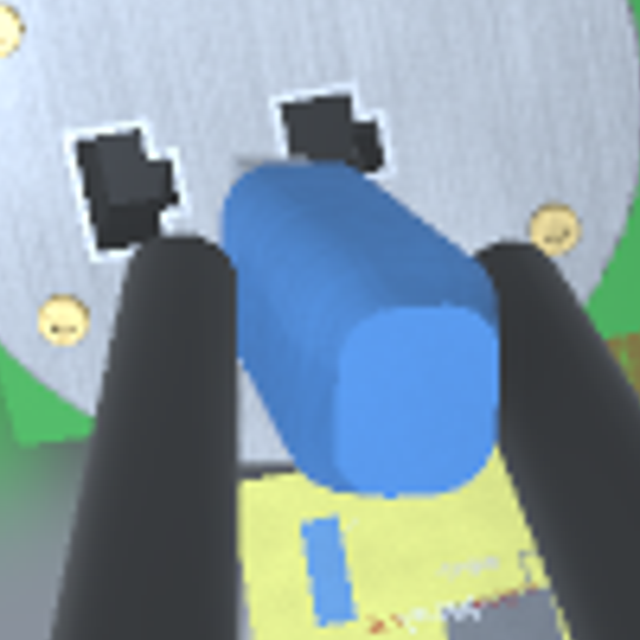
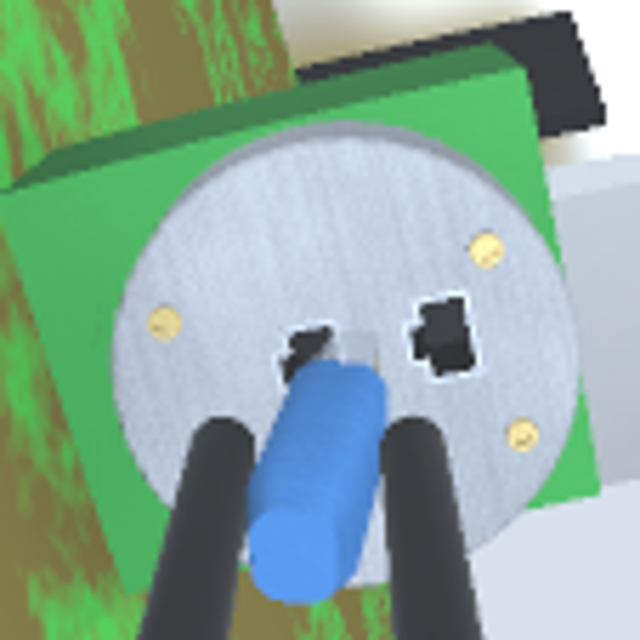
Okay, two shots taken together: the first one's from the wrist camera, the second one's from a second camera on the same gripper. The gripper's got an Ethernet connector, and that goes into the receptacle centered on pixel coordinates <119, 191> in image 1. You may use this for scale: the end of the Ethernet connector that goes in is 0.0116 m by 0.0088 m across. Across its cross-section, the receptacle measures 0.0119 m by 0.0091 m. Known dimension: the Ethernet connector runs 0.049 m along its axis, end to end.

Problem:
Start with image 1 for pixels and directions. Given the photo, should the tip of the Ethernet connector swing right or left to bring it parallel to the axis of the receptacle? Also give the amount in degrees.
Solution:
Right, 8 degrees
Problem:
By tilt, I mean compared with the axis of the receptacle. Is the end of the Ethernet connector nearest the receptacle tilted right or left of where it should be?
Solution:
left
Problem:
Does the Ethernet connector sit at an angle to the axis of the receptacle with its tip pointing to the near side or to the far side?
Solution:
Far side
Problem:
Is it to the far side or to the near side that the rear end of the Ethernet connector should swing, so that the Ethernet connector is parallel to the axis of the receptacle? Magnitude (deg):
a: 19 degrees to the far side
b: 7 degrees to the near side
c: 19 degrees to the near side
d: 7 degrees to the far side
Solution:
d
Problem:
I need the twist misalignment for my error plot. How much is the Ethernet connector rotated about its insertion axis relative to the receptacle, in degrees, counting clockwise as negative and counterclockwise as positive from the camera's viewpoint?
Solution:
-13°
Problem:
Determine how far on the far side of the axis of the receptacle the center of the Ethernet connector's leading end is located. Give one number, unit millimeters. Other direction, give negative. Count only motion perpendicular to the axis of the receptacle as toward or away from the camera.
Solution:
-2
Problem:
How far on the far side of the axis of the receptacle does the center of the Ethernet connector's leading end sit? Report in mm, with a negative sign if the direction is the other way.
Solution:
-2
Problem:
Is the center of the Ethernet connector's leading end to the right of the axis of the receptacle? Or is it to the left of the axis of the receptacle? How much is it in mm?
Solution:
Right, 14 mm
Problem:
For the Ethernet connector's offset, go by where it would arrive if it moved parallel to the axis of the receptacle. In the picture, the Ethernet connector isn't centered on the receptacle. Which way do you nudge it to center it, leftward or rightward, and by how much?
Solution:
Leftward, 14 mm
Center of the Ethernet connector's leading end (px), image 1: [266, 218]
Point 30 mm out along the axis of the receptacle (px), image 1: [88, 307]
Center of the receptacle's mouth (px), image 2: [448, 337]
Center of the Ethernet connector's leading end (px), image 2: [355, 367]
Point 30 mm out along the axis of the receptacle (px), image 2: [466, 408]
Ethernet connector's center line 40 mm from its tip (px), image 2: [307, 513]
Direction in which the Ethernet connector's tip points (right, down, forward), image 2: [0.15, -0.49, 0.86]
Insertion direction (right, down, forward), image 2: [0.00, -0.40, 0.92]
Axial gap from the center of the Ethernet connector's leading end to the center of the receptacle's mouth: 10 mm
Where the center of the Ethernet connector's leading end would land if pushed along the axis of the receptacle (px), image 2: [355, 345]
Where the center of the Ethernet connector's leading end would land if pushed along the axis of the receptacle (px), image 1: [264, 185]
